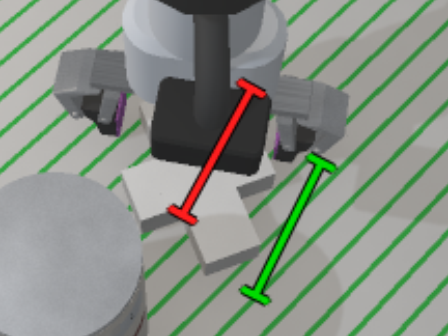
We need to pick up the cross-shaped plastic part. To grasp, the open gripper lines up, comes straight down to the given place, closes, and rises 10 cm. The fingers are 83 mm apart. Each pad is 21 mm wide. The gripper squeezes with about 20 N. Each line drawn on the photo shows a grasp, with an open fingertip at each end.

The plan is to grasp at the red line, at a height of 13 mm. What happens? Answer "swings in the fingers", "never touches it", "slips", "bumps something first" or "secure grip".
bumps something first
